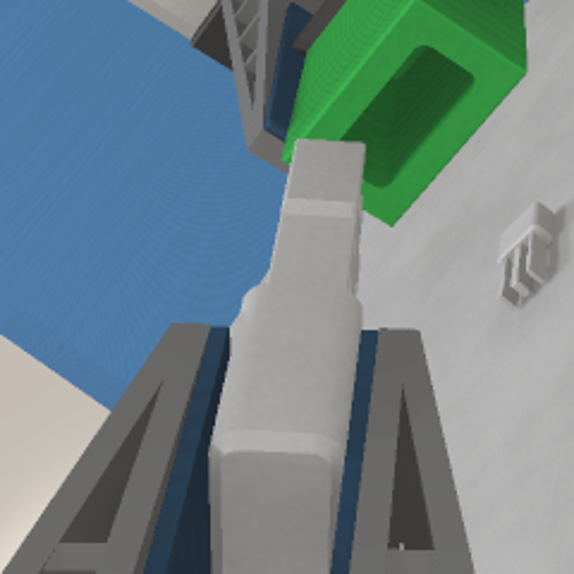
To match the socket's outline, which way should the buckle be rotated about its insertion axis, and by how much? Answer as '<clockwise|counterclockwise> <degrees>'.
clockwise 32
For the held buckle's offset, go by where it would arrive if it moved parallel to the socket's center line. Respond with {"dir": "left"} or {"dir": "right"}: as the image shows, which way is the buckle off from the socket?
{"dir": "left"}
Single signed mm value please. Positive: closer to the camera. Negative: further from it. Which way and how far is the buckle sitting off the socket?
-4.1
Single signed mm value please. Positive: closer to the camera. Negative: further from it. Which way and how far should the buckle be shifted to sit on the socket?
4.1
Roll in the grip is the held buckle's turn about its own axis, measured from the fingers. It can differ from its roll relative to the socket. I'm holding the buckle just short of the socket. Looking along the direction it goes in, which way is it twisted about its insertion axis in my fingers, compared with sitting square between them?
Clockwise
